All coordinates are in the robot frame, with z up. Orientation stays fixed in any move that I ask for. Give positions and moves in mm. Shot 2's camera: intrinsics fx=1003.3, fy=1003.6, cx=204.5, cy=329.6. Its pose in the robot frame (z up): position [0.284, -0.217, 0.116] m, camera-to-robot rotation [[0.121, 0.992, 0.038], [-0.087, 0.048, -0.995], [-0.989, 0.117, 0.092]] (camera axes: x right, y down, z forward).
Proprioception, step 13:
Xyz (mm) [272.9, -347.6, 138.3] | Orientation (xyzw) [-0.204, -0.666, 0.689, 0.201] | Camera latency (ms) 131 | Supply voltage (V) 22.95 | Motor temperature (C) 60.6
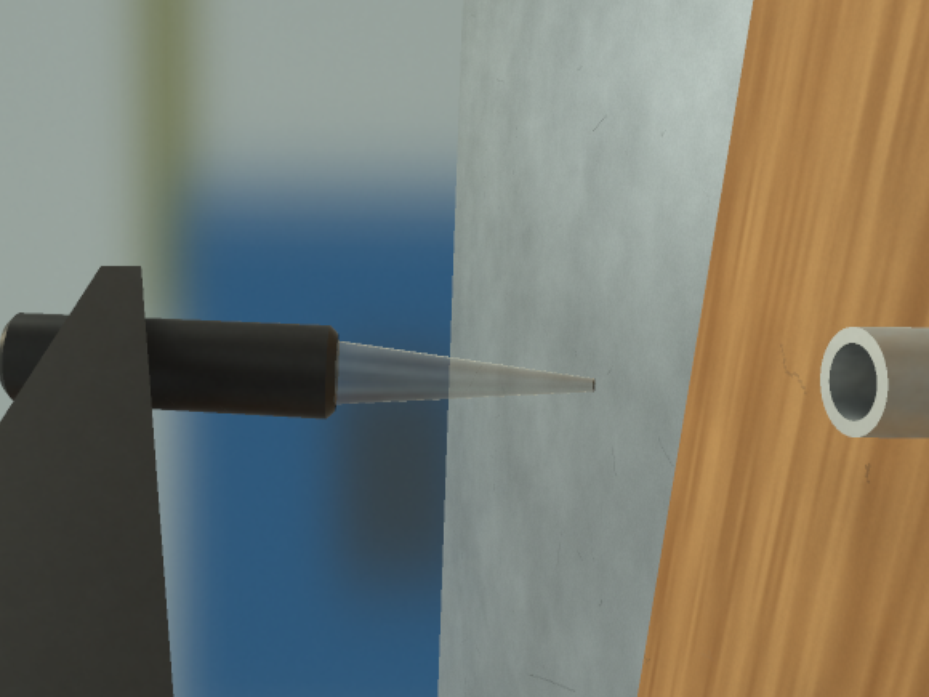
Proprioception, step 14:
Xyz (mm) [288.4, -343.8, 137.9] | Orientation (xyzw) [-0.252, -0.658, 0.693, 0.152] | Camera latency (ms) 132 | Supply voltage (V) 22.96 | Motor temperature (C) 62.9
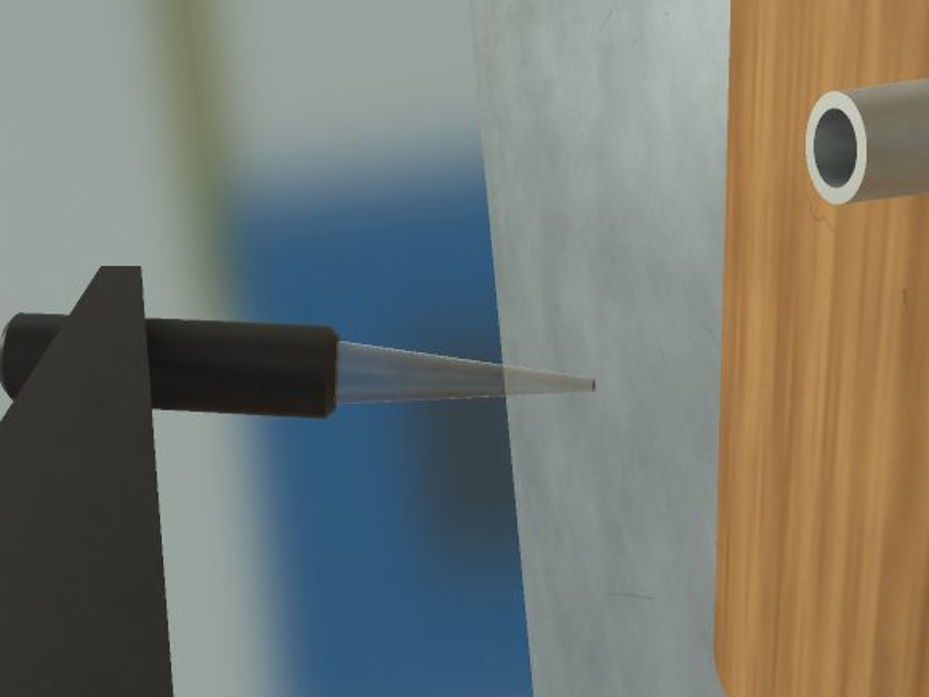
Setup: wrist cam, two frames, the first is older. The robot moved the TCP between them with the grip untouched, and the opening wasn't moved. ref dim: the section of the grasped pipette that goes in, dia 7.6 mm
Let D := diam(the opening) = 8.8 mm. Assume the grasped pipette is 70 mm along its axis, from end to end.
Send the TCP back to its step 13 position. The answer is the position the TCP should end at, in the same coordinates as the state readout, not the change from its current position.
[272.9, -347.6, 138.3]
